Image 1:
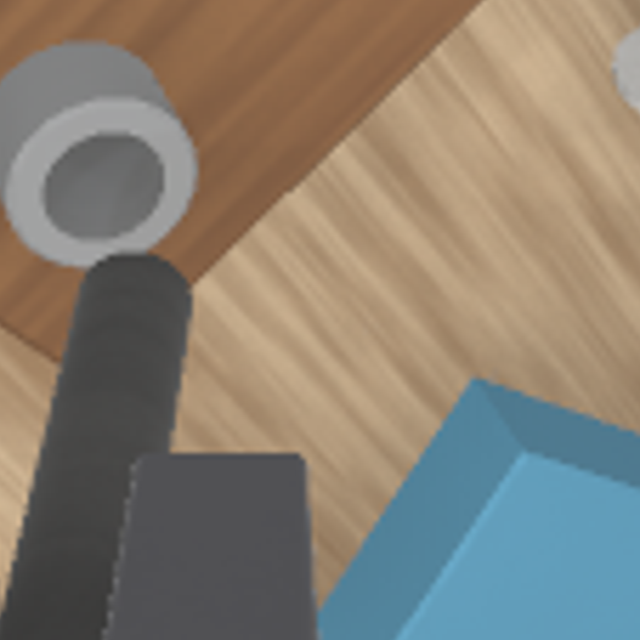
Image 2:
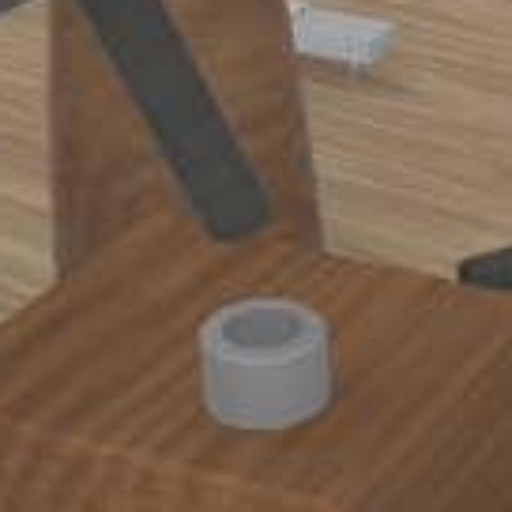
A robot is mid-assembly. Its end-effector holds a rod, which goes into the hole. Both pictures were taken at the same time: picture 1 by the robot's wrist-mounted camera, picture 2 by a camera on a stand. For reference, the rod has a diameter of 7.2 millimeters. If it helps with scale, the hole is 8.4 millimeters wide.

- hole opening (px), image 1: (104, 187)
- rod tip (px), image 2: (243, 225)
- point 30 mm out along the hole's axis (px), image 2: (243, 65)
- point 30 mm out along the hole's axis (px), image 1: (240, 456)
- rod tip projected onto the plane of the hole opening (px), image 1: (85, 194)
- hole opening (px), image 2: (262, 328)
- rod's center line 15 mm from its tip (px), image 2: (176, 103)
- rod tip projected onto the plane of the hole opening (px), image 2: (251, 331)

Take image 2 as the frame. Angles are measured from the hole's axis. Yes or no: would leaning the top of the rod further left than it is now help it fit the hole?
no

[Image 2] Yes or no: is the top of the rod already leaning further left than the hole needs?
yes
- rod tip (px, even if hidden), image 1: (136, 297)
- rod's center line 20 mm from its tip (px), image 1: (100, 475)
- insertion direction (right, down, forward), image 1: [-0.35, -0.45, 0.82]
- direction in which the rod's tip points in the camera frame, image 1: [0.00, -0.39, 0.92]
